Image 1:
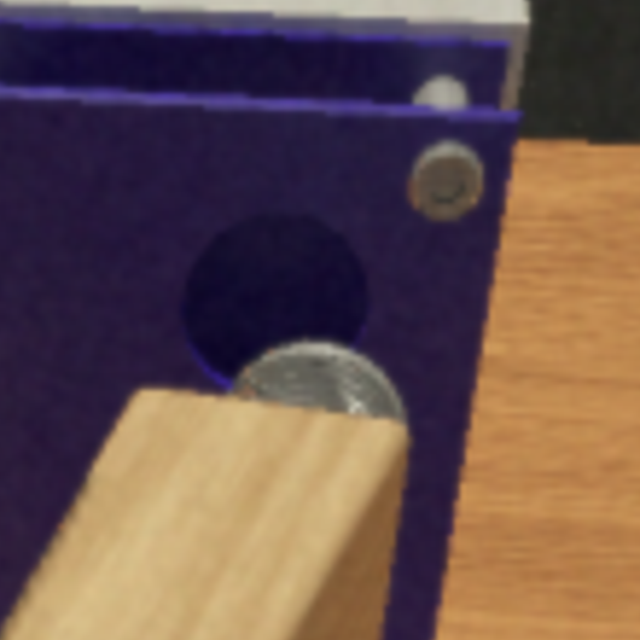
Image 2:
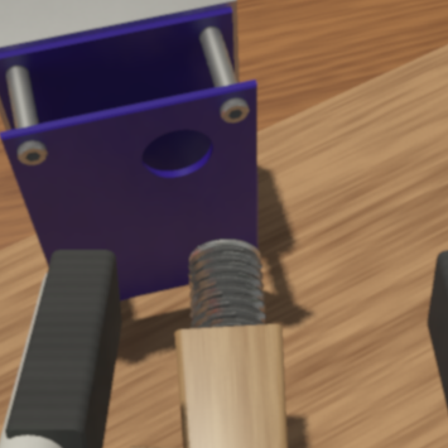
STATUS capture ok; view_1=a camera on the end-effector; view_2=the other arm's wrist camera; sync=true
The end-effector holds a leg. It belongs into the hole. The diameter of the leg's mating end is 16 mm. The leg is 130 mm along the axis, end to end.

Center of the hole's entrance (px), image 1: (274, 307)
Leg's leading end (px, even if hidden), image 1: (313, 434)
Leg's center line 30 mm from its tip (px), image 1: (231, 580)
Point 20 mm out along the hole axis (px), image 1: (269, 387)
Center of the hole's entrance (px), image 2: (177, 154)
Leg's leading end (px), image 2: (224, 257)
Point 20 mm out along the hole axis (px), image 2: (197, 225)
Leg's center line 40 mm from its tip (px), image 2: (234, 432)
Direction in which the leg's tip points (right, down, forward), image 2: [-0.05, -0.88, 0.46]
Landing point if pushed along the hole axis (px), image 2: (194, 151)
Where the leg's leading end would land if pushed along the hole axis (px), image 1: (317, 312)
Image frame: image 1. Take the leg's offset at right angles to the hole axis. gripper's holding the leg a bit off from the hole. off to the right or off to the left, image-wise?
to the right
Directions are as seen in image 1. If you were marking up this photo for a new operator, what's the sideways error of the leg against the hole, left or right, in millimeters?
Right, 3.9 mm
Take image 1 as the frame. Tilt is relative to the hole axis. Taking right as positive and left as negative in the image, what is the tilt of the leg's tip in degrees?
11.0°
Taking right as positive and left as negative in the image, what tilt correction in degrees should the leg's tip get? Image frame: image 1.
-11.0°
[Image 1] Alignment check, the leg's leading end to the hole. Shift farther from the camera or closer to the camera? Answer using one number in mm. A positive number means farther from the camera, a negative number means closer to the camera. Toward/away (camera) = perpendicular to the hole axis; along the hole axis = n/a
-0.5
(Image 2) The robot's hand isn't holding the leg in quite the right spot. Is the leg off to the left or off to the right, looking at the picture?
It's off to the right.
